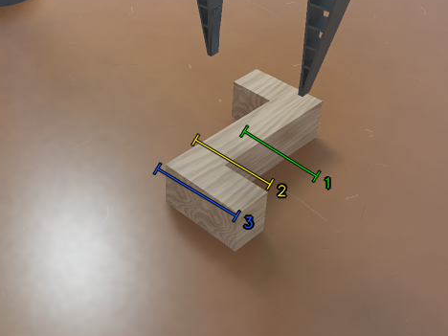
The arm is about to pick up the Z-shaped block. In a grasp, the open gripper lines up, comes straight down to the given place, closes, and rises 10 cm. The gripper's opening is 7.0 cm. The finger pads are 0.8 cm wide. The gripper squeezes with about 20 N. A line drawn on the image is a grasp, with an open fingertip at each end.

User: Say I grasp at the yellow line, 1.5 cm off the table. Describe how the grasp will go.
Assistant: It's held firmly, and lifts cleanly.
